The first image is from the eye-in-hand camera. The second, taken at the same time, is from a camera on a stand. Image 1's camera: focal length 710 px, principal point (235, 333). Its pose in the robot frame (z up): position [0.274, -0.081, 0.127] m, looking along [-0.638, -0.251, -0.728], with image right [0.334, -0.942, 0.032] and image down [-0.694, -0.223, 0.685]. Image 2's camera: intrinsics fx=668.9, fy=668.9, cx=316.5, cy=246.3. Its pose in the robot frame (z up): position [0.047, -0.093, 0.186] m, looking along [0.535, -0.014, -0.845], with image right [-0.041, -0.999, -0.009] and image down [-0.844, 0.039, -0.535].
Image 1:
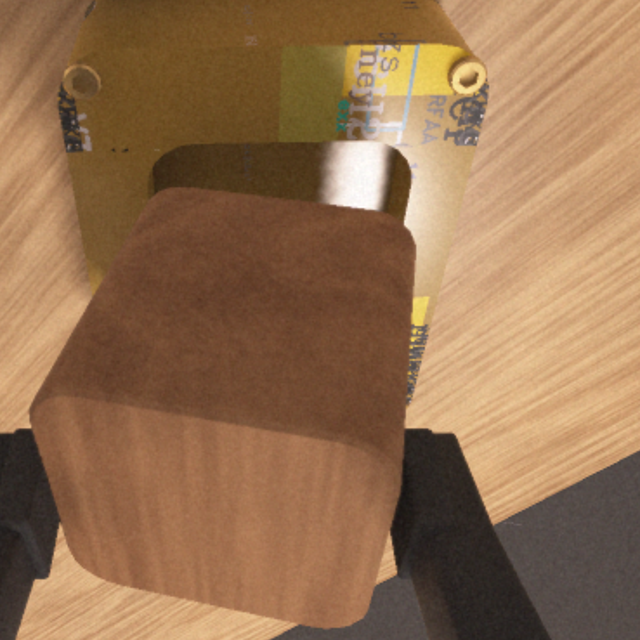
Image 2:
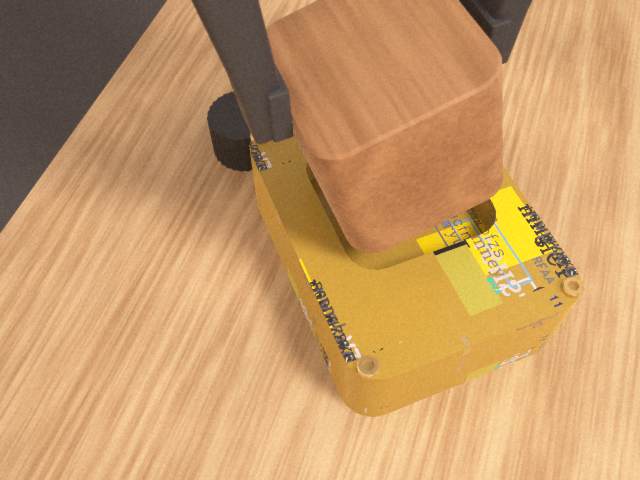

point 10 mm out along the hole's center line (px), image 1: (280, 282)
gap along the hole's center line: 16.0 mm
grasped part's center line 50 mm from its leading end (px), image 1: (215, 505)
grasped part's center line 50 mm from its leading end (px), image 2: (373, 61)
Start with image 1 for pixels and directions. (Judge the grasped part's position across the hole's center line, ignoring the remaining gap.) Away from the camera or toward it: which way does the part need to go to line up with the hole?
toward
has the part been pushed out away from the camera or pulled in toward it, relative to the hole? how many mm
pushed out away from the camera, 1.0 mm
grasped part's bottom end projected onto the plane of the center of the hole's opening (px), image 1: (267, 258)
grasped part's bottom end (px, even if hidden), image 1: (272, 305)
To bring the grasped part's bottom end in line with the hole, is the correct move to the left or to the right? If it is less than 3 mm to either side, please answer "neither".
neither
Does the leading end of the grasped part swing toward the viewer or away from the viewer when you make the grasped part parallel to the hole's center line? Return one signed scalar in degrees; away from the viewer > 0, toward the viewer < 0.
-2
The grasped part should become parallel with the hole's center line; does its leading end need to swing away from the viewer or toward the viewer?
toward
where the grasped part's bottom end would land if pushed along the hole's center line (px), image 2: (395, 193)
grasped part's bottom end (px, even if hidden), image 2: (399, 164)
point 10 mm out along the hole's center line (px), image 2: (401, 171)
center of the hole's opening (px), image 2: (398, 189)
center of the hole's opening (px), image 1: (276, 254)
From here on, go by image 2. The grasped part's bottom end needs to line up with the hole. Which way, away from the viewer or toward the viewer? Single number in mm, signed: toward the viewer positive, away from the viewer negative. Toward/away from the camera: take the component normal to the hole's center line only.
-2.2
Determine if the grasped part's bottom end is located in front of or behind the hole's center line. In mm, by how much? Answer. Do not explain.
in front, 2.2 mm
